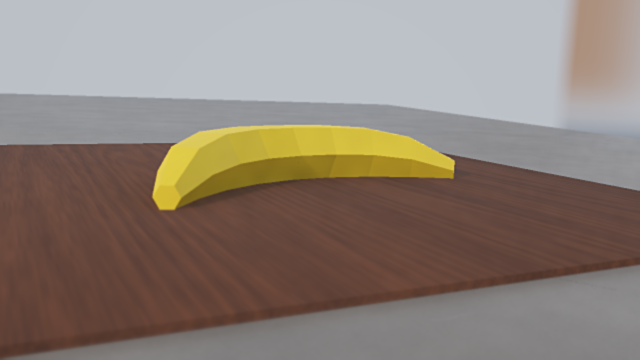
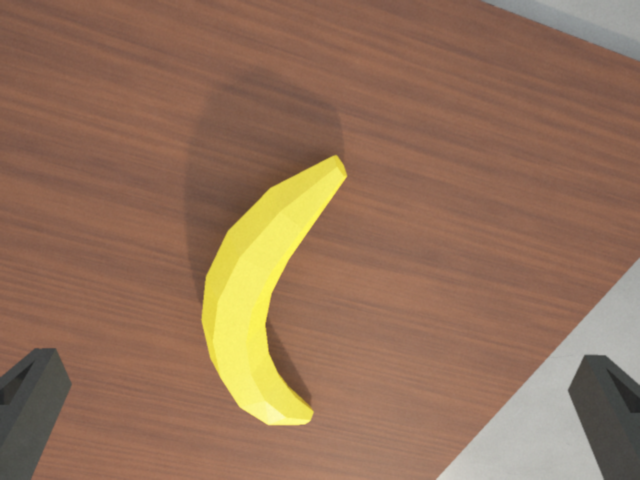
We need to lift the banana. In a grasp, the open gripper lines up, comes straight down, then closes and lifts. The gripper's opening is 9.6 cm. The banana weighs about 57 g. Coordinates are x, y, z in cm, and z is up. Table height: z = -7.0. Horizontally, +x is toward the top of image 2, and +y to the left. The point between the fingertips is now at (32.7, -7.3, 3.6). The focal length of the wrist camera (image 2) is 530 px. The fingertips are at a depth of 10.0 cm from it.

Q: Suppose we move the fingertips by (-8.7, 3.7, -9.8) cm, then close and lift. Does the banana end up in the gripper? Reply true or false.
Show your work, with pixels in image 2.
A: Open fingertips: (127, 314) and (347, 317)
Their height above the table: 0.8 cm
Way in: clear.
The fingers overlap it by 1.6 cm from their tips.
Width at the pads: 2.7 cm
Once gripped, the pads press on it about 5° from head-on.
Weight: about 57 g
Center of mass: (254, 321), 0.9 cm horizontally from the middle of where it's gripped
The pads can hold that.
Answer: true
